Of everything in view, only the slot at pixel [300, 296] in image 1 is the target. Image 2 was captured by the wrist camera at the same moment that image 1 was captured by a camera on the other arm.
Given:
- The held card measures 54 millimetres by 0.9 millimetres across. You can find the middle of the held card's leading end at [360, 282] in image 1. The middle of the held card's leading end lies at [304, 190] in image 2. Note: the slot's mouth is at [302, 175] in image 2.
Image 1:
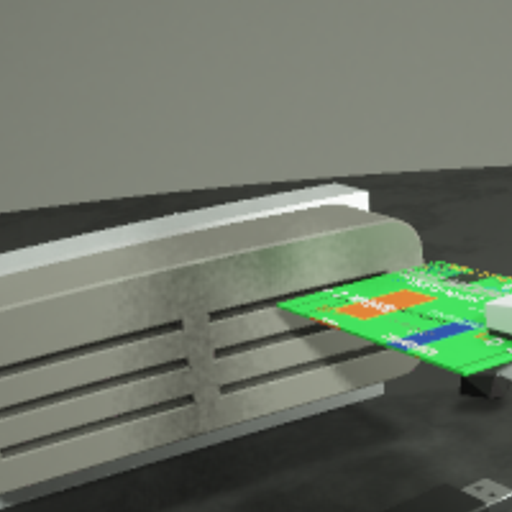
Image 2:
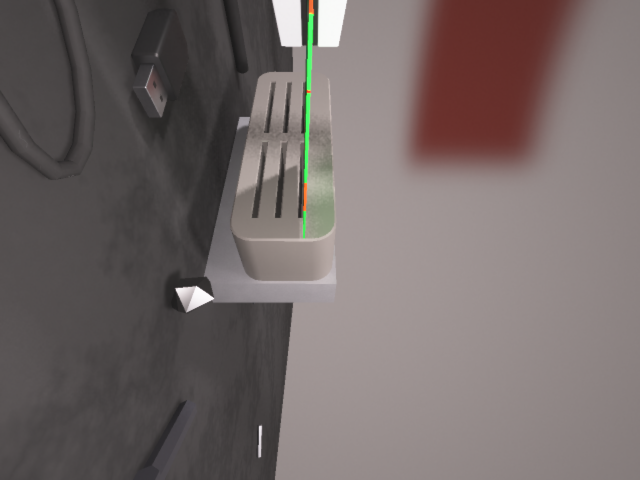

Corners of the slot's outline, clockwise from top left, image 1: [208, 313], [386, 271], [386, 280], [209, 323]
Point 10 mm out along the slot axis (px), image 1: [315, 303]
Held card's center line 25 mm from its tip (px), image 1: [409, 296]
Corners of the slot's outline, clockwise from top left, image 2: [300, 141], [305, 141], [303, 217], [297, 217]
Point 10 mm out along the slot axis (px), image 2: [301, 160]
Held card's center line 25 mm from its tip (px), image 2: [305, 149]
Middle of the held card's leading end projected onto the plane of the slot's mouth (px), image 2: [304, 198]
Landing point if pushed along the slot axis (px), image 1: [351, 278]

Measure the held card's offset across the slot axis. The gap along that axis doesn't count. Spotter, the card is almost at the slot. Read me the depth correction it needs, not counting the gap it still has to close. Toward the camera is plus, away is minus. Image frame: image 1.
+12.6 mm

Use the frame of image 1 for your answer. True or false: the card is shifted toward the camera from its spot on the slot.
False

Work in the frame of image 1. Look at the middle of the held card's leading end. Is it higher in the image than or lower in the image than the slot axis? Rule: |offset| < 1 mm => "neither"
Higher

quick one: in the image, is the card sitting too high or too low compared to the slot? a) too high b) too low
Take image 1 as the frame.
a

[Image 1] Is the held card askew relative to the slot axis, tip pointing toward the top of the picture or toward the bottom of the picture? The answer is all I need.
Down

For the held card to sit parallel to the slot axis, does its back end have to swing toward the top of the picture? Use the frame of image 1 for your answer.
No

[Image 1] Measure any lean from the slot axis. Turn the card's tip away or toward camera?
away

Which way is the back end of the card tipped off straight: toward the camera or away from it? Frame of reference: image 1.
The back end is tipped away from the camera.

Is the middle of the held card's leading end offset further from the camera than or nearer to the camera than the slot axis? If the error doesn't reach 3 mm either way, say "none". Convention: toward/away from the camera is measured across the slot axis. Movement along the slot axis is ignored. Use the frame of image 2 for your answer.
Nearer

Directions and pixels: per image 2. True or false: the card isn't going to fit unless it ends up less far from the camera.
False
